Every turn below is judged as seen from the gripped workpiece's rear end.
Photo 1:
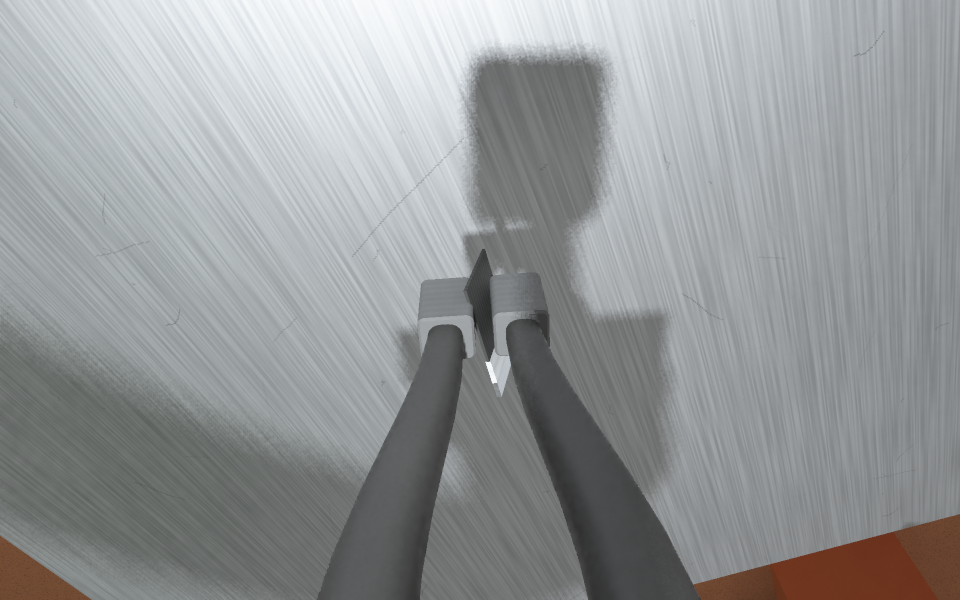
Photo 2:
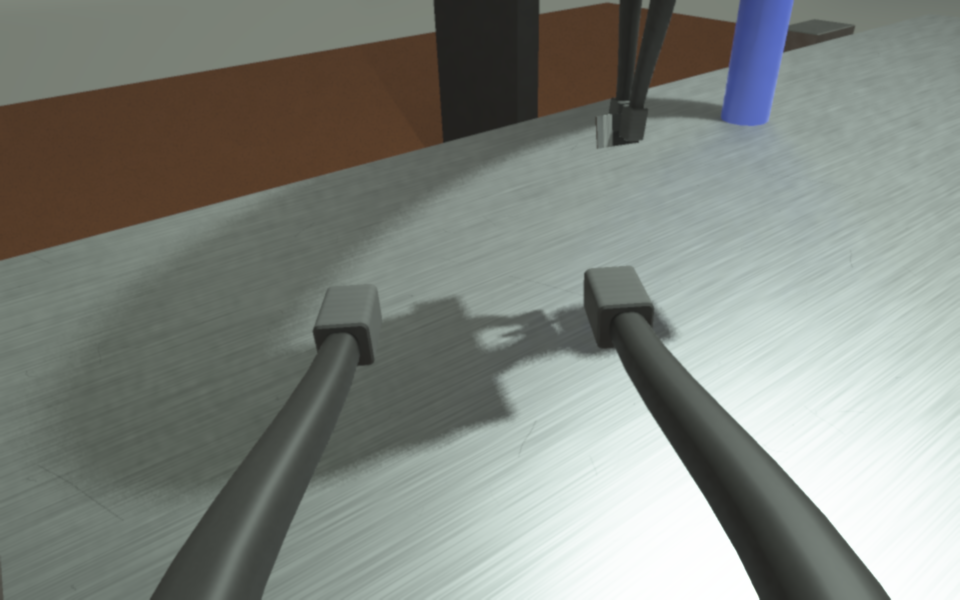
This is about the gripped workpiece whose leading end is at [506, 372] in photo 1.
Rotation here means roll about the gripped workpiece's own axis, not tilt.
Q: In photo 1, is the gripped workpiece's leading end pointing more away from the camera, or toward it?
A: Away
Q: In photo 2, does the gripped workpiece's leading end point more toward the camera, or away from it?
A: Toward
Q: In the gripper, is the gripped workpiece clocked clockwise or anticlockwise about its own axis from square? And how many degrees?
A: Clockwise, 15 degrees
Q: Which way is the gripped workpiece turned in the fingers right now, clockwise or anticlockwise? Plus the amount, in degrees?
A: Clockwise, 15 degrees
